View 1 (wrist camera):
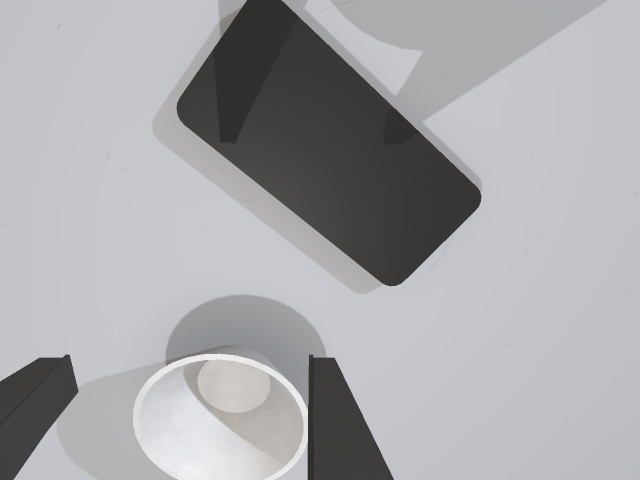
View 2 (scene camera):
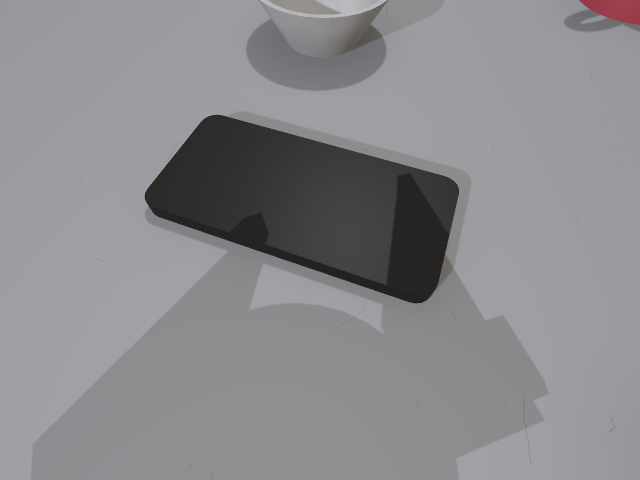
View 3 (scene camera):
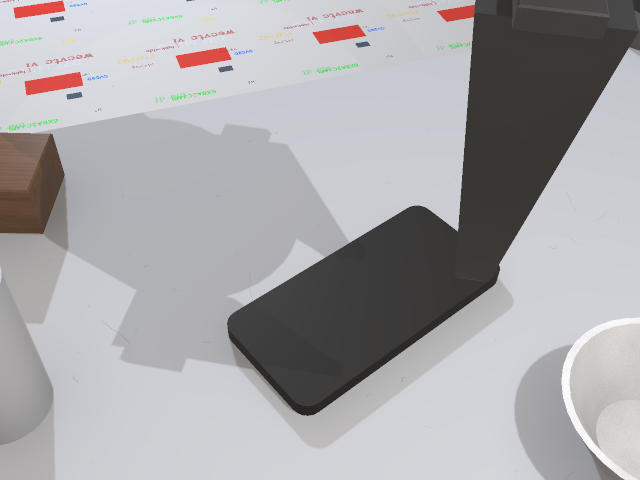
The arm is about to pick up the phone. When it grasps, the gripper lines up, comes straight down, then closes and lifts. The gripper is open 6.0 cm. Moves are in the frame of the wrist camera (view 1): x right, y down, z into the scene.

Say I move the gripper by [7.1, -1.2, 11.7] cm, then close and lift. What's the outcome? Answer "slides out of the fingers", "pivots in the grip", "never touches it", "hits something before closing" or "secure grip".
slides out of the fingers

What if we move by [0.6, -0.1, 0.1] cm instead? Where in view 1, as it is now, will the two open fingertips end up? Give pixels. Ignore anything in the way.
[100, 367] and [331, 366]

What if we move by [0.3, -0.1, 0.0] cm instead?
[87, 370] and [320, 370]
